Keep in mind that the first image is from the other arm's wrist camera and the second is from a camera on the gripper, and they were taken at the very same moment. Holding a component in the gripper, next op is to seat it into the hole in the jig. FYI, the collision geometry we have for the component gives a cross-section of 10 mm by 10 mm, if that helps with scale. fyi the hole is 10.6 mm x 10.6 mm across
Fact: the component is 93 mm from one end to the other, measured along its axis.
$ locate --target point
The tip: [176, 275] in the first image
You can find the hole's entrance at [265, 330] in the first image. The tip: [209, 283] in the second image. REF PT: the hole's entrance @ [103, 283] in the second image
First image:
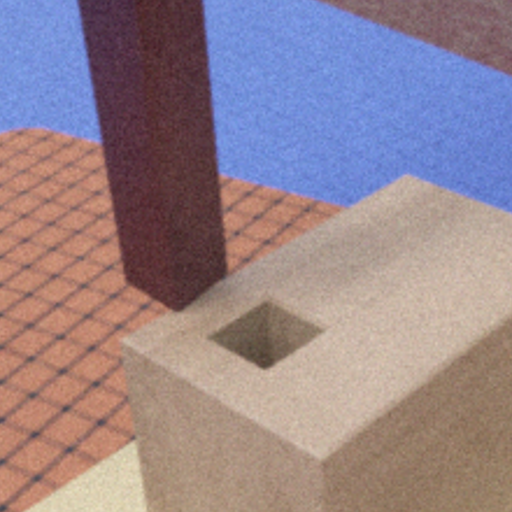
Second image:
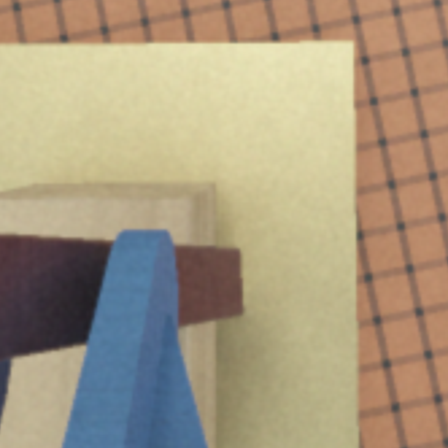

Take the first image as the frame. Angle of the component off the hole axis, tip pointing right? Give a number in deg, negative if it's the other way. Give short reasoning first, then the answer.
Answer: Tip at [176, 275]
30 mm back along its center line: [152, 88]
If it were straight, that would be at [149, 62]
The difference has a component of 1.2 px right
At about 8.66 px/mm, that's 1.2 / 8.66 = 0.1 mm
Its tail end leans asin(0.1 / 30) = 0° that way
Answer: 0
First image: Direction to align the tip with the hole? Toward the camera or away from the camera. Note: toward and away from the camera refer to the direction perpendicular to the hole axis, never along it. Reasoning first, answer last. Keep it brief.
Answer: The first image: tip at [176, 275], hole at [265, 330]
The second image: tip at [209, 283], hole at [103, 283]
Let g be the gap along the axis, d the offset away from the first image's camera, and s the offset to the right in the first image
s ≈ -10.5 mm
In the first image it looks 8.1 mm out along the axis: 0.82 g + 0.57 d + 0.02 s = 8.1
In the second image it looks 9.6 mm across the axis (down is positive): 0.97 d + 0.24 s = 9.6
Solving: g = 1.4 mm, d = 12.5 mm
Answer: Toward
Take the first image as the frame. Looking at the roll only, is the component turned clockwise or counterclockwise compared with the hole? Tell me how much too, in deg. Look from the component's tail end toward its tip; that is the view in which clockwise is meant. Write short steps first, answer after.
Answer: Across its tip, its midline runs from [149, 297] to [202, 255]
Matched to the hole, that would run from [147, 296] to [204, 256]
So it's rolled about 4° counterclockwise
Answer: Counterclockwise, 4°
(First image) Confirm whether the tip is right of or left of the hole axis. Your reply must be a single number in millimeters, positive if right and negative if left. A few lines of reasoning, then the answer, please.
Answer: Tip at [176, 275], hole at [265, 330]
Gap along the axis ≈ 1.5 mm
Pushed straight in, it lands at [178, 285]
Its miss has a component of 82.5 px left
Scale that way ≈ 7.87 px/mm
Offset = 82.5 / 7.87 = 10.5 mm
Answer: -10.5
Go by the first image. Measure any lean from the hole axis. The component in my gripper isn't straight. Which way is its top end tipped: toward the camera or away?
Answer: Toward the camera.
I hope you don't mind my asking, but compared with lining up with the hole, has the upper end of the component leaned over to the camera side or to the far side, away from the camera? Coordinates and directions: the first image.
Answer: Camera side
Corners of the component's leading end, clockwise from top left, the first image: [122, 280], [175, 239], [230, 271], [178, 314]
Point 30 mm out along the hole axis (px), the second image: [57, 319]
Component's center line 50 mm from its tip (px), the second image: [89, 290]
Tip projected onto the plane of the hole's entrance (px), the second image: [210, 282]
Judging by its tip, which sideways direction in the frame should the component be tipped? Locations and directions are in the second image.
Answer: Left
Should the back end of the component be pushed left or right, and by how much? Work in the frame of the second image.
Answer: Right, 9°
